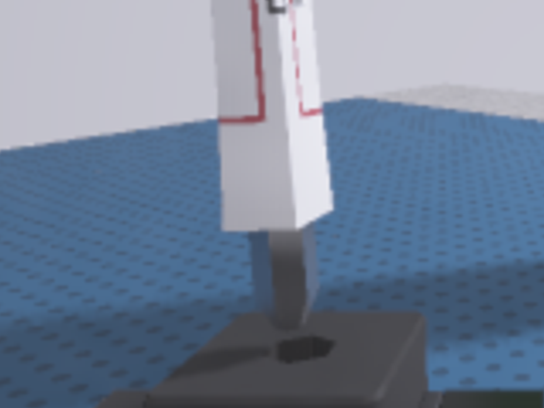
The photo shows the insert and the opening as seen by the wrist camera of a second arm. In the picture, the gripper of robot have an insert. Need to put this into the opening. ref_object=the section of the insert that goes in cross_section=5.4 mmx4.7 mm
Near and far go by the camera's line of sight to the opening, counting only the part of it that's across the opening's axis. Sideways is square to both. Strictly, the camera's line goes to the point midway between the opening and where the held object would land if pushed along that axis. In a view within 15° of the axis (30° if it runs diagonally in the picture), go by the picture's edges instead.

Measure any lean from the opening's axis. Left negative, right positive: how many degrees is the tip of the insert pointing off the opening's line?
2°
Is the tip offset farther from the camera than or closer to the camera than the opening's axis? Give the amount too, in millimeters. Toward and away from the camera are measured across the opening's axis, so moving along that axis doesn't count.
1 mm farther
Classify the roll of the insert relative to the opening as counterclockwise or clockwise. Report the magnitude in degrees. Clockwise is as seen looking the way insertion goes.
2 degrees clockwise
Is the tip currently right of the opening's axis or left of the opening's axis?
Left
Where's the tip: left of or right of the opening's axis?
Left
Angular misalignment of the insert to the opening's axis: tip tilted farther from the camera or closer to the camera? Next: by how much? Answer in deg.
3 degrees closer
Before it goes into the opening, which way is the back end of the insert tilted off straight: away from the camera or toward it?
The back end is tilted 3° away from the camera.
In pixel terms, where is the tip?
(289, 326)
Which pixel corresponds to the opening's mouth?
(300, 348)
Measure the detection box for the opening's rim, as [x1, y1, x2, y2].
[264, 336, 336, 362]
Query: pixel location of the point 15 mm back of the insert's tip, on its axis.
(276, 158)
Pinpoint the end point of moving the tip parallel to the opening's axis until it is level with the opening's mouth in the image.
(290, 345)
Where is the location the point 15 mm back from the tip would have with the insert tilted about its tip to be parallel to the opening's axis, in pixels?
(281, 159)
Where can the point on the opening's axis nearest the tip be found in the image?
(299, 329)
